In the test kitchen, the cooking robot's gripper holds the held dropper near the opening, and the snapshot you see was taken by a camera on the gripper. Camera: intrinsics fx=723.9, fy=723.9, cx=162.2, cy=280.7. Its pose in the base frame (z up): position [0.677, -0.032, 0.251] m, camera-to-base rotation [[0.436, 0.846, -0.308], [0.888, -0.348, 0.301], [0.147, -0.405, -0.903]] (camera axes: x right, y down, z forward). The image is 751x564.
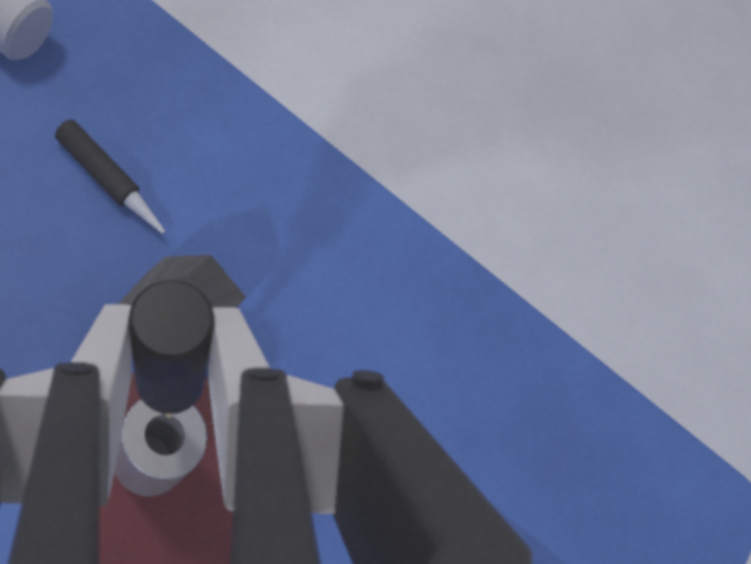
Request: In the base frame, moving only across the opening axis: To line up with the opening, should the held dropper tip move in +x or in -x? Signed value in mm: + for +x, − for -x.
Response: 4.5
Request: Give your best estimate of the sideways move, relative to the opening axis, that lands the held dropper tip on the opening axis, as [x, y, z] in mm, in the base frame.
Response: [4.5, -2.9, 0.0]
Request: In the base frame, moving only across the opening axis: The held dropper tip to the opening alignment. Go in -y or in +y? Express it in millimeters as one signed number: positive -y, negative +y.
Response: 2.9
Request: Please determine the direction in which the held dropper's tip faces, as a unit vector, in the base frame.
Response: [0.07, 0.13, -0.99]
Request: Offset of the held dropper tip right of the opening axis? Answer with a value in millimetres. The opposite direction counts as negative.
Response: 0.6
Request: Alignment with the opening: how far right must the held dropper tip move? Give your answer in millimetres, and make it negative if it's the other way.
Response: -0.6
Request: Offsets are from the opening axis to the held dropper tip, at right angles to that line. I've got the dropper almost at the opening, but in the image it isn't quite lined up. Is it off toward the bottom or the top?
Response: top
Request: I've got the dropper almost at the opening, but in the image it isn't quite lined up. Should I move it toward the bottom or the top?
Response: bottom
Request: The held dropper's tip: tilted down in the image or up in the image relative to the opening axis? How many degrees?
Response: 0°
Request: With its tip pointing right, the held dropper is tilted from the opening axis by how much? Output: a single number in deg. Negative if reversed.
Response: 9
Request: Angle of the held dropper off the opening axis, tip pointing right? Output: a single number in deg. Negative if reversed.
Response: 9
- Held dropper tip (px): (168, 413)
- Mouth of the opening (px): (164, 434)
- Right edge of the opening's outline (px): (185, 435)
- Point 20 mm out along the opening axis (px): (176, 418)
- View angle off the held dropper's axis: 14°
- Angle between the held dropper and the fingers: 37°
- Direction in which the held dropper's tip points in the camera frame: [0.00, 0.41, 0.91]
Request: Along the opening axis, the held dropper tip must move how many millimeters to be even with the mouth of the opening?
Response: Can't tell exactly when looking along the axis: probably 0 to 22 mm. A look from the side would help.
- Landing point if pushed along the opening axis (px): (166, 416)
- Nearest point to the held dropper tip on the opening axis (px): (167, 431)
